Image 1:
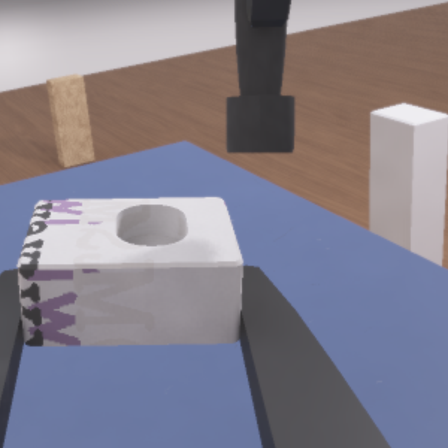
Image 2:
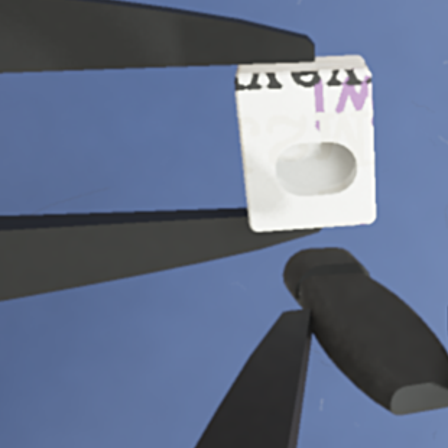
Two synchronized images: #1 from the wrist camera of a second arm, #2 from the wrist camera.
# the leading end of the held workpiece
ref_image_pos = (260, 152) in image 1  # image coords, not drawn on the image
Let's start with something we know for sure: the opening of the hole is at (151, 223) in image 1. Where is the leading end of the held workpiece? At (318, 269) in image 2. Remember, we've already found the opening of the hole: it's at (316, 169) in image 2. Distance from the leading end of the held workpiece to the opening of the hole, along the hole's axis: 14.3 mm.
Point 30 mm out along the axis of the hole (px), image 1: (150, 66)
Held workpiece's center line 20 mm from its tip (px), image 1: (261, 40)
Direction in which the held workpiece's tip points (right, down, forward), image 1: [0.01, 1.00, 0.09]
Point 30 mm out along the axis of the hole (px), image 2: (323, 218)
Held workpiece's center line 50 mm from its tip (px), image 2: (418, 386)
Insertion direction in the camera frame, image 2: [-0.15, -0.42, 0.89]
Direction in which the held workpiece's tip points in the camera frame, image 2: [-0.45, -0.39, 0.80]
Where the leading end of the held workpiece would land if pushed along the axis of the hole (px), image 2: (315, 243)
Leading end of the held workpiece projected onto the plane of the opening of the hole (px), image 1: (256, 225)
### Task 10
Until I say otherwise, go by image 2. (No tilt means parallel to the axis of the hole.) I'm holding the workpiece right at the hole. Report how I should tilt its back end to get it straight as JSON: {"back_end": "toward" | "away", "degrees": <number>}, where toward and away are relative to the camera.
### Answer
{"back_end": "toward", "degrees": 2}
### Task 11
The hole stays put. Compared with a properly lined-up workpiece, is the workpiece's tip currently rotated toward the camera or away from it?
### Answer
The tip is rotated 2° toward the camera.
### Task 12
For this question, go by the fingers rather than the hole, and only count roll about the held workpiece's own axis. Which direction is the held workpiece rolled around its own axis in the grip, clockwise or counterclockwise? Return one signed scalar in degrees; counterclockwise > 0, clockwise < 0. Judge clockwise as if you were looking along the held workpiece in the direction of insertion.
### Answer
-10
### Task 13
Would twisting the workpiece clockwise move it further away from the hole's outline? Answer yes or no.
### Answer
Yes
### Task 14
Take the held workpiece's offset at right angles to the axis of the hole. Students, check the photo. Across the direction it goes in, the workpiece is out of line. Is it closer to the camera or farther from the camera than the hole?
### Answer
Farther
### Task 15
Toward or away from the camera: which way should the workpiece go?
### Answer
Toward the camera
